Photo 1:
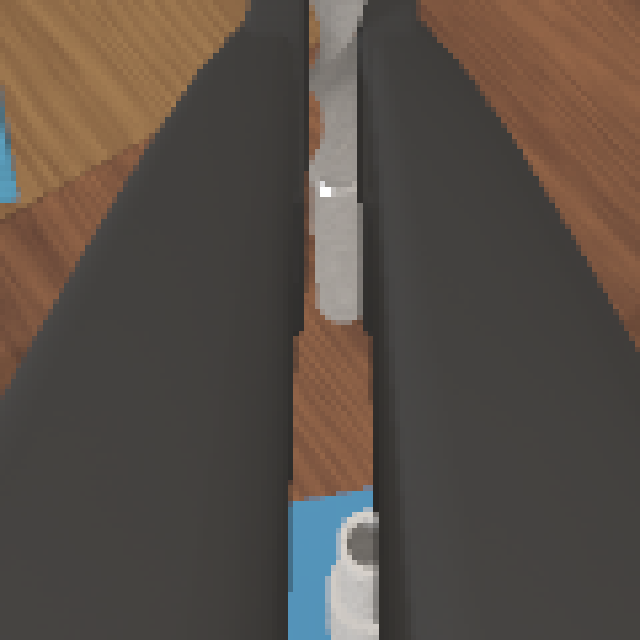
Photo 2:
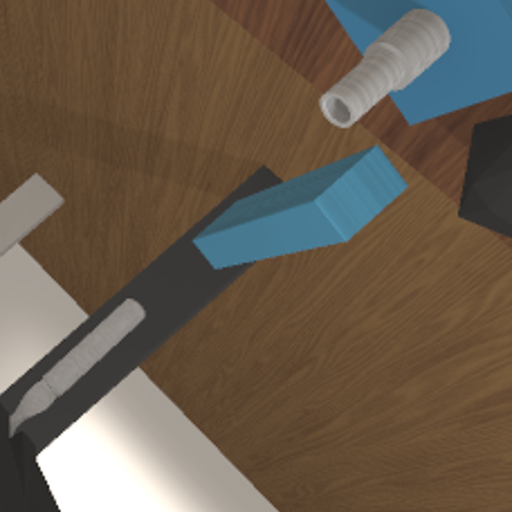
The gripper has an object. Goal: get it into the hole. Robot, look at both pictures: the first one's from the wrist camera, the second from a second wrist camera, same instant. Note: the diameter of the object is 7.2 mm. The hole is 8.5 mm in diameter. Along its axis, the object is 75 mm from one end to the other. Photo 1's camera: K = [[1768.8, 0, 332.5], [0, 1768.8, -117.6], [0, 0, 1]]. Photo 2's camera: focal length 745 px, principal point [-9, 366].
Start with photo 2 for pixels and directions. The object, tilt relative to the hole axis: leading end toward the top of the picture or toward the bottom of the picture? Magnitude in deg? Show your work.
Leading end at [137, 306]
30 mm back along its center line: [59, 378]
If it were straight, that would be at [57, 376]
The difference has a component of 2.8 px toward the bottom of the picture
At about 3.62 px/mm, that's 2.8 / 3.62 = 0.8 mm
Its rear end leans asin(0.8 / 30) = 2° that way, so its leading end points toward the top of the picture
=> 2° up

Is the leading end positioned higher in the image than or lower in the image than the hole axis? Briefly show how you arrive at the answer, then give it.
Leading end at [137, 306], hole at [336, 110]
Gap along the axis ≈ 80.9 mm
Pushed straight in, it lands at [346, 123]
Its miss has a component of 16.2 px toward the bottom of the picture
Scale that way ≈ 3.49 px/mm
Offset = 16.2 / 3.49 = 4.6 mm
=> lower
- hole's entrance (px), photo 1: [372, 542]
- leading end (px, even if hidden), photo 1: [343, 301]
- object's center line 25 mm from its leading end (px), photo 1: [339, 206]
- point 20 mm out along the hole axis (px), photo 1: [373, 490]
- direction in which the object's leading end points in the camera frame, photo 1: [0.02, 0.66, 0.75]
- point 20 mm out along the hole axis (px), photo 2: [286, 154]
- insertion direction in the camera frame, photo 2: [0.75, -0.65, 0.07]
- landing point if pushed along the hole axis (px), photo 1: [344, 547]
